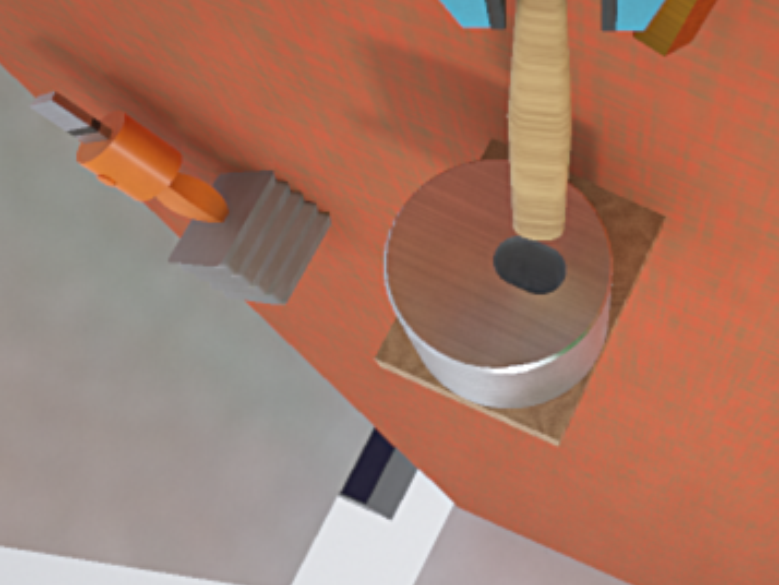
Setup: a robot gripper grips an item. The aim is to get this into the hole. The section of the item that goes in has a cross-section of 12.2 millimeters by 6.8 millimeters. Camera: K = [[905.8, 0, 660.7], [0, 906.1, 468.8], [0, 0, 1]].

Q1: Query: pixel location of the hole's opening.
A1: (529, 265)

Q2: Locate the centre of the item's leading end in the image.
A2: (538, 232)

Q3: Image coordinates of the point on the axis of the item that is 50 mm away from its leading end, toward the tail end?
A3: (540, 118)

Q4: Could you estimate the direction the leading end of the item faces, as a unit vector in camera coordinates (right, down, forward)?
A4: [-0.14, 0.18, 0.97]

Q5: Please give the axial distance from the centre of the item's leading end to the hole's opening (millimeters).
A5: 8.6 mm

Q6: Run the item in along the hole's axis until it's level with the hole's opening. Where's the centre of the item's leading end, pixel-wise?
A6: (540, 247)

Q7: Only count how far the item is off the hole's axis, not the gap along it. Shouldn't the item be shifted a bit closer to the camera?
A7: Yes

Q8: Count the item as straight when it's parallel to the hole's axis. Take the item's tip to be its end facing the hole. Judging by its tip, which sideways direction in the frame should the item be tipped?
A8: Right

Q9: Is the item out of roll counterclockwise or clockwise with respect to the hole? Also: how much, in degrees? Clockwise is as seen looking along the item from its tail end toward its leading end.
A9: Counterclockwise, 22°
